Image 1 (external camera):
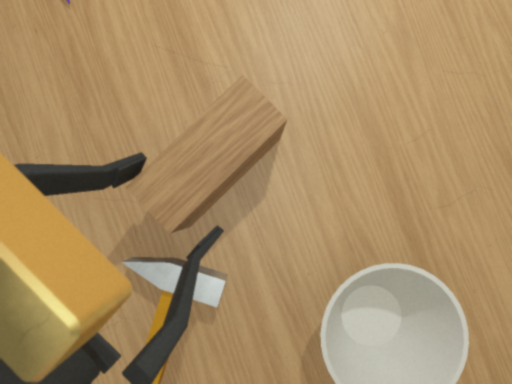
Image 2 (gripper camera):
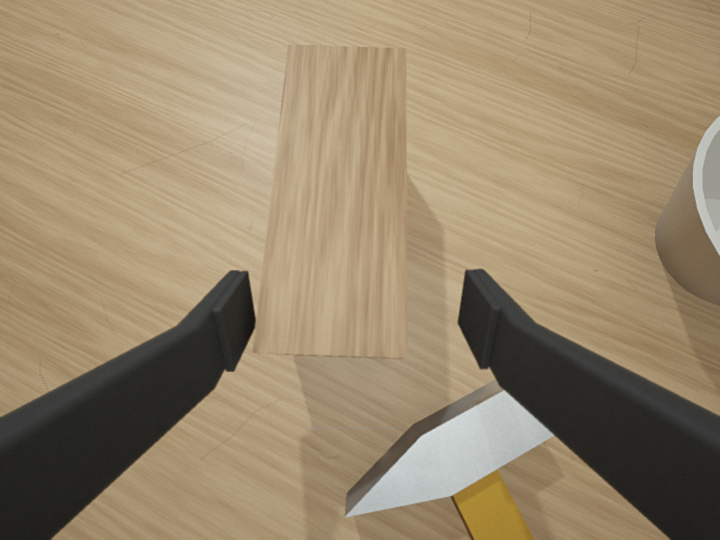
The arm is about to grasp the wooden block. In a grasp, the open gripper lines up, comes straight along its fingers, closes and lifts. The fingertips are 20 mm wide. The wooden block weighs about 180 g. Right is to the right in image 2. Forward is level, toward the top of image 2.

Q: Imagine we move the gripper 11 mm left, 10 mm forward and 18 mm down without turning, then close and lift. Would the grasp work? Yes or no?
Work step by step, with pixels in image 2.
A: Open fingertips: (239, 281) and (414, 280)
Their height above the table: 35 mm
Way in: clear.
The fingers overlap it by 38 mm from their tips.
Width at the pads: 46 mm
Once gripped, the pads press on it head-on.
Weight: about 180 g
Center of mass: (343, 217)
The pads can hold that.
Answer: Yes

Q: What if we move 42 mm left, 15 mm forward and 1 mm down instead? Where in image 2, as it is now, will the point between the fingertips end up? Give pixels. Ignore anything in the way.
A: (231, 254)

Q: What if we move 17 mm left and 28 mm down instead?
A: (315, 309)

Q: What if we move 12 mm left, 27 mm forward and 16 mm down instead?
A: (326, 237)
